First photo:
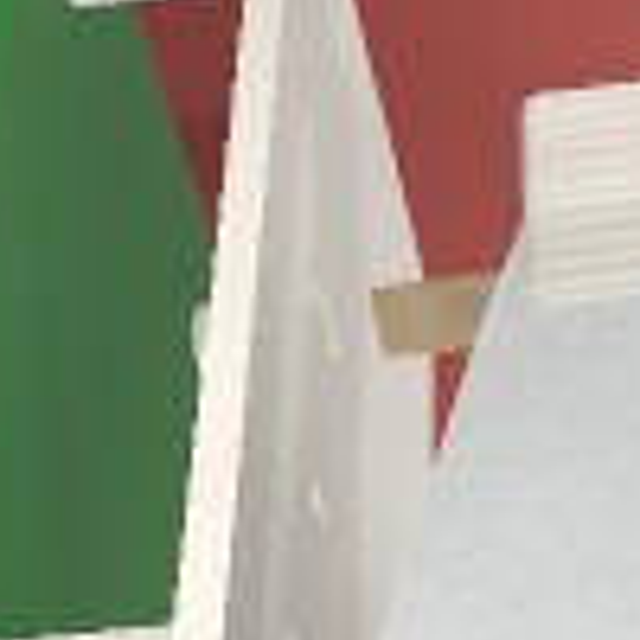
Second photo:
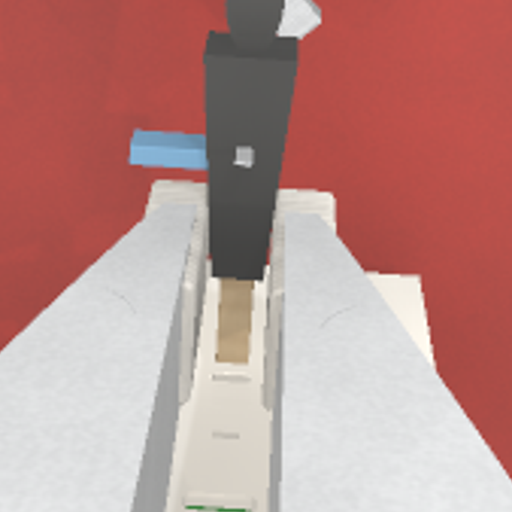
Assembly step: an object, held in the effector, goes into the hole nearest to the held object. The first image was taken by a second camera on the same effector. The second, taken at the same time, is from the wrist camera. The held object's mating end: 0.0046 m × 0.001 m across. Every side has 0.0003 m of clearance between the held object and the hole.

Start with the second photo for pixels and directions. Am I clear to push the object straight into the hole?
Yes. It's lined up and straight, so guide it straight in.
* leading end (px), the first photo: (378, 323)
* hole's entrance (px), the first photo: (328, 329)
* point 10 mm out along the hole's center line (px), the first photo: (518, 306)
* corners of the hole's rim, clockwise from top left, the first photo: (319, 282), (339, 352), (338, 374), (317, 305)
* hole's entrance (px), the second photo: (231, 377)
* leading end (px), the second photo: (232, 361)
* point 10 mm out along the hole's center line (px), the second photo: (235, 315)
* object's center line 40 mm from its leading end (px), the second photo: (249, 92)
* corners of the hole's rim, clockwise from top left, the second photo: (212, 372), (250, 374), (249, 382), (211, 379)
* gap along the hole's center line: 2.6 mm
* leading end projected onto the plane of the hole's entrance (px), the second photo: (231, 377)
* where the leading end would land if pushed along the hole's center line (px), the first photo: (328, 329)
